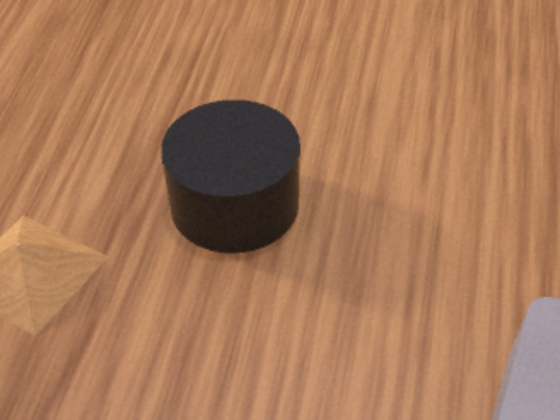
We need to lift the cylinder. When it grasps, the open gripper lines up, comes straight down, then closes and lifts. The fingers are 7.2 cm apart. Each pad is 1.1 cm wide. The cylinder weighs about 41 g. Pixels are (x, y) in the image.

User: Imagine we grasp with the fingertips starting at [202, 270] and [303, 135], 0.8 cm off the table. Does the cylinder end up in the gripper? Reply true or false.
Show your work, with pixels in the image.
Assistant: Way in: clear.
The fingers overlap it by 2.0 cm from their tips.
Width at the pads: 4.4 cm
Once gripped, the pads press on it about 10° from head-on.
Weight: about 41 g
Center of mass: [232, 176], 0.9 cm horizontally from the middle of where it's gripped
The pads can hold that.
Answer: true
